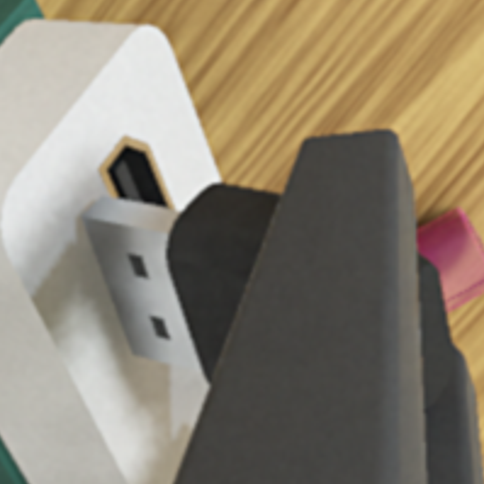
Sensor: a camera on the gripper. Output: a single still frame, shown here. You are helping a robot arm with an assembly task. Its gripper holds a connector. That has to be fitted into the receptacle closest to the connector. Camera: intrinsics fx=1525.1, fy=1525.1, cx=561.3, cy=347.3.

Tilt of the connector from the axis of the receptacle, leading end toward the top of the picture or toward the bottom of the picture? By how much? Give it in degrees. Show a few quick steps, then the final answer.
Leading end at (121, 270)
20 mm back along its center line: (338, 317)
If it were straight, that would be at (351, 295)
The difference has a component of 22.3 px toward the bottom of the picture
At about 13.3 px/mm, that's 22.3 / 13.3 = 1.7 mm
Its rear end leans asin(1.7 / 20) = 5° that way, so its leading end points toward the top of the picture
Answer: 5° up
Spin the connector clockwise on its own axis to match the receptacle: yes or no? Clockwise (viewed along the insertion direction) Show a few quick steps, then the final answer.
Across its leading end, its midline runs from (95, 198) to (145, 337)
Matched to the receptacle, that would run from (91, 203) to (149, 332)
So it's rolled about 5° clockwise
Answer: No
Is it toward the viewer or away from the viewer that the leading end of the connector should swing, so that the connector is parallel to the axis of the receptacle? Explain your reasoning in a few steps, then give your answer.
If it were straight, the connector would be seen about 57° from end-on
It's seen about 53° from end-on
Its rear end leans 57 - 53 = 4° toward the viewer, so its leading end points away from the viewer
Answer: Toward
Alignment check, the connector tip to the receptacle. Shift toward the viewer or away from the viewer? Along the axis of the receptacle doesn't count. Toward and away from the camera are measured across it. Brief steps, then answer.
Leading end at (121, 270), receptacle at (151, 219)
Gap along the axis ≈ 0.4 mm
Pushed straight in, it lands at (117, 269)
Its miss has a component of 29.4 px toward the viewer
Scale that way ≈ 6.99 px/mm
Offset = 29.4 / 6.99 = 4.2 mm
Answer: Away
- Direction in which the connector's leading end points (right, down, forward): [-0.91, -0.19, 0.36]
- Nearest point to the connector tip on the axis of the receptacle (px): (155, 220)
